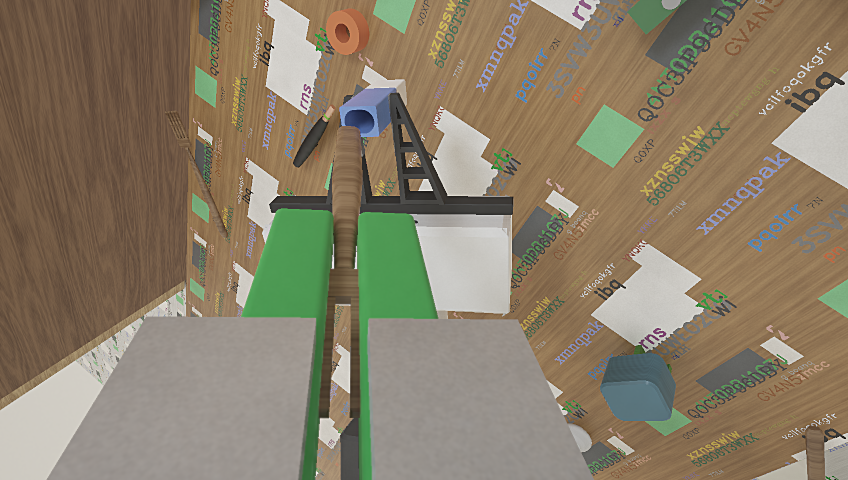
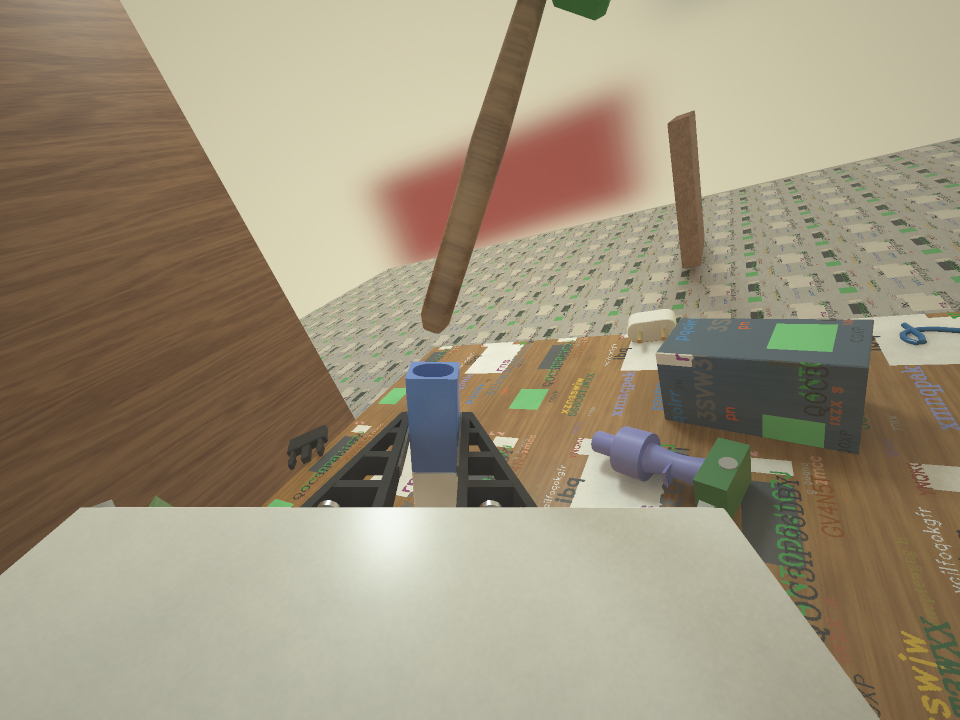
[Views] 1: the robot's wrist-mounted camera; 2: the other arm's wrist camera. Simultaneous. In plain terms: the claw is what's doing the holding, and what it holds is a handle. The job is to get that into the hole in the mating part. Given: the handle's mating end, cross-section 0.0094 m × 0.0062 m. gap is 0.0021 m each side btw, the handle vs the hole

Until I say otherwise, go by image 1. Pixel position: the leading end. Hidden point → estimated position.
[349, 131]
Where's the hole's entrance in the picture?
[359, 121]
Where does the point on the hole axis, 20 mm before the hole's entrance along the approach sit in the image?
[343, 135]
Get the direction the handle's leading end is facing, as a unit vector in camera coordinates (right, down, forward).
[-0.12, -0.48, 0.87]
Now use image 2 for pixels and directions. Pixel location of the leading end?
[431, 329]
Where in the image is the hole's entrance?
[433, 370]
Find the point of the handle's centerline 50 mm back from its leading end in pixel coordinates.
[483, 159]
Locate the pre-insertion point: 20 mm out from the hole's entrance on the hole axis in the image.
[430, 310]
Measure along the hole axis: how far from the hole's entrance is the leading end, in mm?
13.8 mm
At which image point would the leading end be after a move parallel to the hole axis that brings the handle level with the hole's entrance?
[433, 370]
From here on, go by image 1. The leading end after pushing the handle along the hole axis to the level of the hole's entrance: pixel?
[359, 121]
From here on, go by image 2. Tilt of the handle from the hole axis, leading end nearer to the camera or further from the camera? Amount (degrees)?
Further, 3°
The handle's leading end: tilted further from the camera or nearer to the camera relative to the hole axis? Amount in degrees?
Further, 3°
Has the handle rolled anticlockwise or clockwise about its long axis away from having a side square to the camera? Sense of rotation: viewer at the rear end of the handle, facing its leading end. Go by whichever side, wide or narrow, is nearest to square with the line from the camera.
Clockwise
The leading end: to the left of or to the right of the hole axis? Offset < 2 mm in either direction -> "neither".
neither
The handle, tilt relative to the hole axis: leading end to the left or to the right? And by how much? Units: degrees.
Left, 18°
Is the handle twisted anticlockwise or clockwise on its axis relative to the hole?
Clockwise
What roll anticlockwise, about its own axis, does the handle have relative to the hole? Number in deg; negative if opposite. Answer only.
-10
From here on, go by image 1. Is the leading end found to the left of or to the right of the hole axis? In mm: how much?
0.0 mm
